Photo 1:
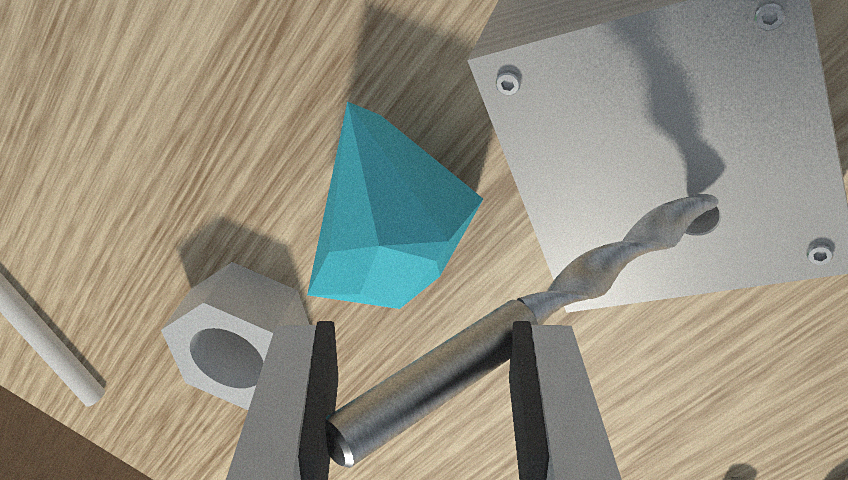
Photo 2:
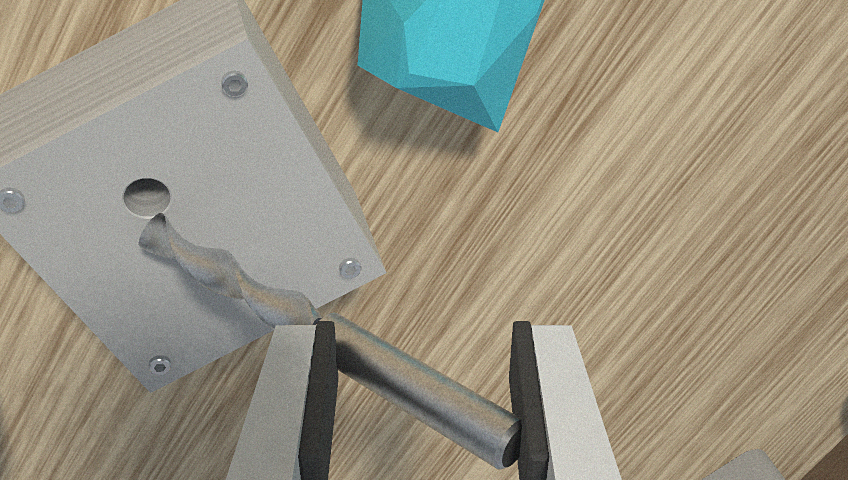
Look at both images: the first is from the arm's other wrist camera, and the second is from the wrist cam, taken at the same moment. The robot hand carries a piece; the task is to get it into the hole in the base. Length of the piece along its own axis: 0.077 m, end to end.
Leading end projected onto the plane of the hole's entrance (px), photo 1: [702, 193]
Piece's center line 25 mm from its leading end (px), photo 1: [604, 267]
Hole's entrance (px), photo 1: [696, 216]
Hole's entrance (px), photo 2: [147, 198]
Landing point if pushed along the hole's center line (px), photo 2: [151, 221]
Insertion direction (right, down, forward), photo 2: [-0.26, -0.57, 0.78]

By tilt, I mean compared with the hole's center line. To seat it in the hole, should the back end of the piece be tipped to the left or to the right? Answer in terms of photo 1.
right

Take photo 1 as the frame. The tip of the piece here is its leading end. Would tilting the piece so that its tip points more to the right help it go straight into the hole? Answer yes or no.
no
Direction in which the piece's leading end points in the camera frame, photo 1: [0.75, -0.42, 0.51]
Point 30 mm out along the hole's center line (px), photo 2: [152, 307]
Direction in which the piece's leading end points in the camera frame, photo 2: [-0.75, -0.36, 0.55]

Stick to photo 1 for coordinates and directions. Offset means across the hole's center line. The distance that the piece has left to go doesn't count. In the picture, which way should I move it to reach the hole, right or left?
left
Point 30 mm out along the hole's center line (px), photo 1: [689, 329]

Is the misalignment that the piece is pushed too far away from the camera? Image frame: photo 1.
No

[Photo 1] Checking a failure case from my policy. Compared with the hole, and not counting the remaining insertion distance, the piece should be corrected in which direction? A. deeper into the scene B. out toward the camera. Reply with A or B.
A
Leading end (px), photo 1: [701, 202]
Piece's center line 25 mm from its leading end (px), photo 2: [246, 286]
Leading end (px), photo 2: [151, 230]
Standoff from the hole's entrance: 2.7 mm
